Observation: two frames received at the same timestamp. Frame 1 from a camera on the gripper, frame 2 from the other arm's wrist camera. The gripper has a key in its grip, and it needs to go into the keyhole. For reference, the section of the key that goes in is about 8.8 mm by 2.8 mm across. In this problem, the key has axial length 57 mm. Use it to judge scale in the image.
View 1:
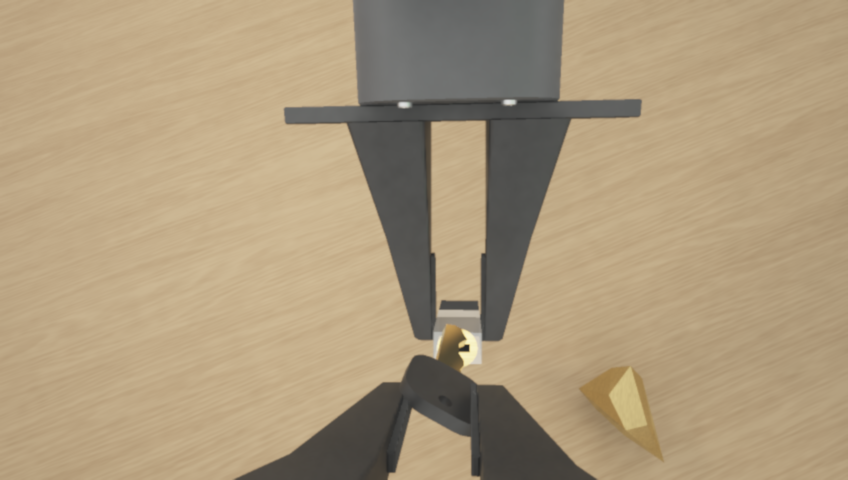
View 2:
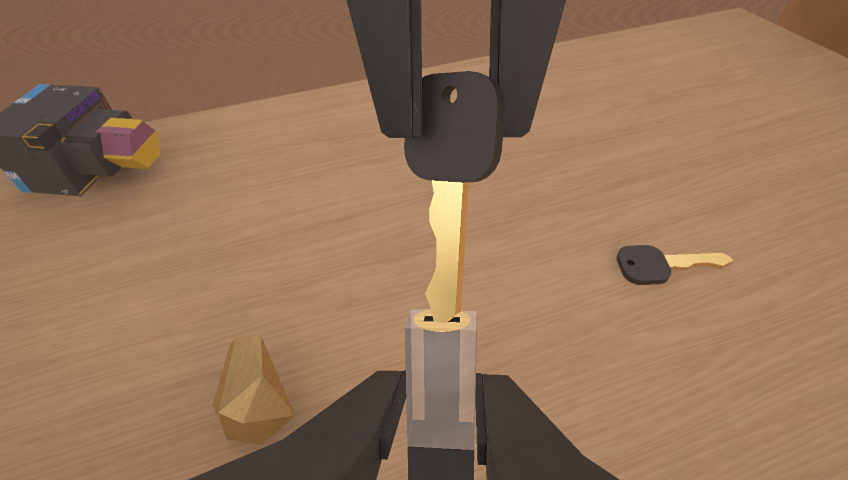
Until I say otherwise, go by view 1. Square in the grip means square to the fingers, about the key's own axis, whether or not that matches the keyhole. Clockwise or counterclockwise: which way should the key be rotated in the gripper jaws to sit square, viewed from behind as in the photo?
Counterclockwise
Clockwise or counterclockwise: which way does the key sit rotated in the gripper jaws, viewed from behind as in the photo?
Clockwise
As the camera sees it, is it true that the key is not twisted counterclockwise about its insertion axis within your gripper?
Yes
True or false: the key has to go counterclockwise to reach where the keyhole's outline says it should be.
True.
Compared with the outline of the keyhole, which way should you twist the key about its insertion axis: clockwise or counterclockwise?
Twist it counterclockwise.
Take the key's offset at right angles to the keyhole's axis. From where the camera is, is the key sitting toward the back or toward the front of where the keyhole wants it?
front
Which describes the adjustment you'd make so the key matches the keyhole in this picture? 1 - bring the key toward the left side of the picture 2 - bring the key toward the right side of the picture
2
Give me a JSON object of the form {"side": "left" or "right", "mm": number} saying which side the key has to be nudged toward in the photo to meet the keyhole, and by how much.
{"side": "right", "mm": 0.9}
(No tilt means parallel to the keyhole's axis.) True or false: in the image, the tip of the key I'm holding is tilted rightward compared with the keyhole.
True
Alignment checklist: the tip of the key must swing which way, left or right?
left
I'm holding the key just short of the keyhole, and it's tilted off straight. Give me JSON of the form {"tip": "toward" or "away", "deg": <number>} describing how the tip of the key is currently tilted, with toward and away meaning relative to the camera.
{"tip": "toward", "deg": 6}
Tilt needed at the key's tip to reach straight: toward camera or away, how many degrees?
Away, 6°
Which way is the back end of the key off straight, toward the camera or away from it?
Away from the camera, by 6°.
